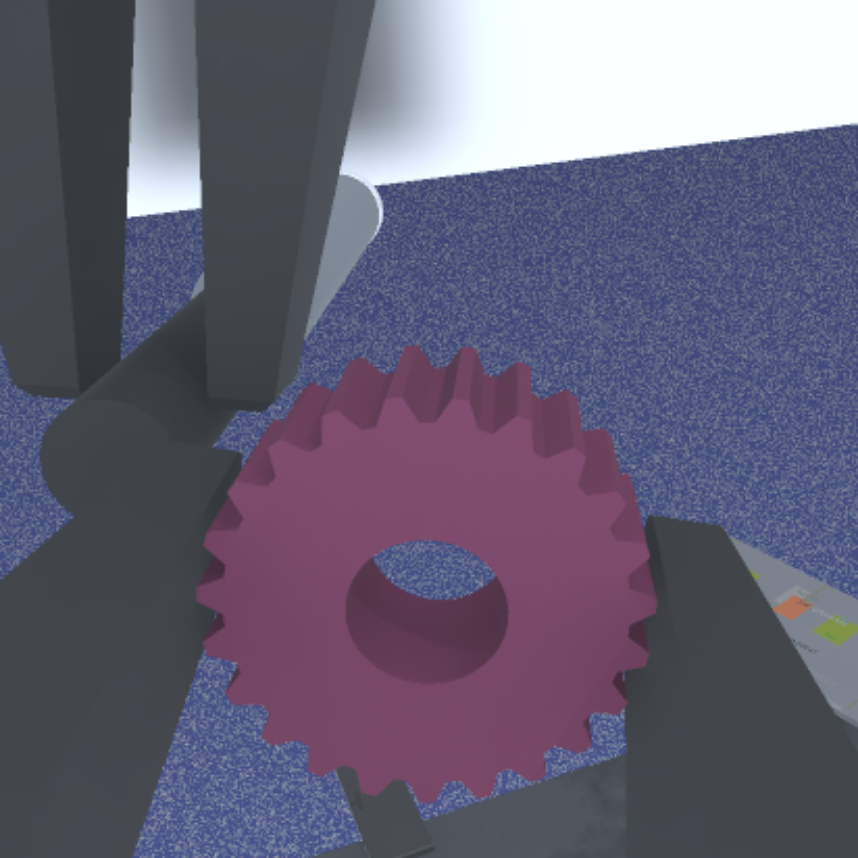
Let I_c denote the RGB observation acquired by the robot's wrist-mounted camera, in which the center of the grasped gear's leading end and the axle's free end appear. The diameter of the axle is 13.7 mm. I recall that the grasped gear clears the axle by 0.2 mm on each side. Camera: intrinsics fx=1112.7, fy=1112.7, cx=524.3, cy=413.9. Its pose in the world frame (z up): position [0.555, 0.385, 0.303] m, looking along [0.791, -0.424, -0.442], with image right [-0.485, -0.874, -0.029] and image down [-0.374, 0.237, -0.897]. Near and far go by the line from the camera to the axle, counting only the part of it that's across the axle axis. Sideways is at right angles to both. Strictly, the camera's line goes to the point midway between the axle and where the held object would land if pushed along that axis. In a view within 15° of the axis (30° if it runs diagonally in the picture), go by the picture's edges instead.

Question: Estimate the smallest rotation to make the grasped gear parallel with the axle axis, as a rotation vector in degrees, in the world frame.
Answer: [0, 0, 0]
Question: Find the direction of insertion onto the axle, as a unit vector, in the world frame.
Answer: [0.87, -0.48, -0.11]
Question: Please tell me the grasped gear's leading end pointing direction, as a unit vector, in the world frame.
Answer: [0.87, -0.48, -0.11]
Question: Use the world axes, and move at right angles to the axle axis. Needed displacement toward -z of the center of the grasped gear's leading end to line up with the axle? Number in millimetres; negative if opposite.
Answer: -8.3
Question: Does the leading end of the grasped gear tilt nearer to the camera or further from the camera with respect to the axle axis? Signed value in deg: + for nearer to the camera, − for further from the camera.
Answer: 0
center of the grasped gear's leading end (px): [439, 536]
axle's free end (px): [110, 465]
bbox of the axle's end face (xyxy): [40, 399, 181, 529]
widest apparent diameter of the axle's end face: 146 px
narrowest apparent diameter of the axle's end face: 125 px
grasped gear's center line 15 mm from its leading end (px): [426, 613]
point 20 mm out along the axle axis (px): [24, 561]
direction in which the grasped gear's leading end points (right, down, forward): [0.00, -0.34, 0.94]
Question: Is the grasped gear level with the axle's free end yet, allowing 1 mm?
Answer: yes
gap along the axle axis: 0.5 mm
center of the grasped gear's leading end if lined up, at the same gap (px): [109, 467]
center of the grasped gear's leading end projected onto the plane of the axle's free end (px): [439, 534]
